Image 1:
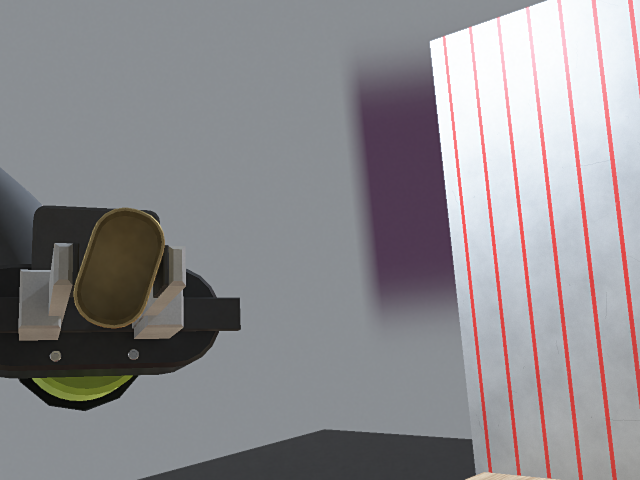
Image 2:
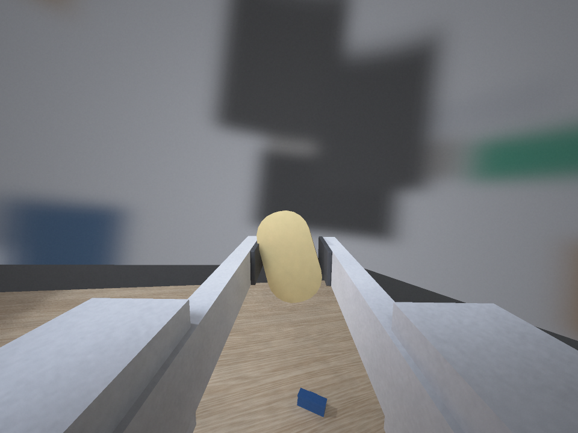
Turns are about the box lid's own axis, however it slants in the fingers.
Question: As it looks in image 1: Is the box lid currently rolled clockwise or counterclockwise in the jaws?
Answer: clockwise
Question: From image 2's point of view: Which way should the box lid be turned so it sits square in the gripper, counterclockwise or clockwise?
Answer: clockwise
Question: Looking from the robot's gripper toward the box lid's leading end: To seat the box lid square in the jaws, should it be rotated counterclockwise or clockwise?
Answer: clockwise
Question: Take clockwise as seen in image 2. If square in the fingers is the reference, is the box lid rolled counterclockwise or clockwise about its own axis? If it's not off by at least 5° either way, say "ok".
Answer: counterclockwise
